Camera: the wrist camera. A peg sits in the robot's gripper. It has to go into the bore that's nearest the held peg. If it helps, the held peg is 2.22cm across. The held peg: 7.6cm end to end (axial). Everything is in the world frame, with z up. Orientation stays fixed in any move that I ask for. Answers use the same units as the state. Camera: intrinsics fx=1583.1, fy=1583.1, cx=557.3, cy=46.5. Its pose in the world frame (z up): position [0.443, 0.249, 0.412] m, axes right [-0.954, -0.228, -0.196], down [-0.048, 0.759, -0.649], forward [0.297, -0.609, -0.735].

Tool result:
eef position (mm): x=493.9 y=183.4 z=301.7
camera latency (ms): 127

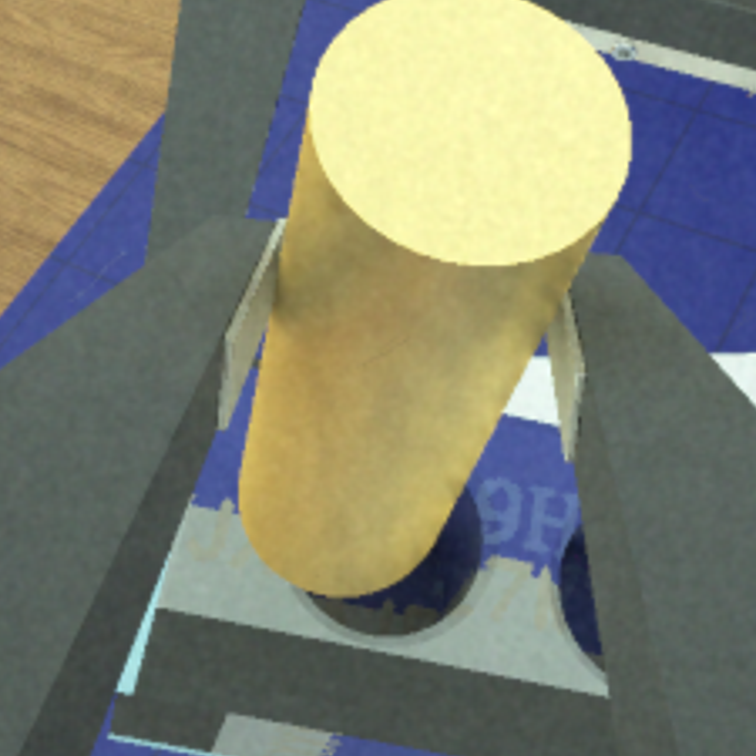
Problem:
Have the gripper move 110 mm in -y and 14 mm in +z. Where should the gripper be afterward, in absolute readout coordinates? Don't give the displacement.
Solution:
x=493.9 y=73.4 z=315.7
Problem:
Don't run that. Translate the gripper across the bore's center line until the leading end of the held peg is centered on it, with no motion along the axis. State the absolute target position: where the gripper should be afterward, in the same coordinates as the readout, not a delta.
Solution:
x=487.4 y=180.0 z=298.4
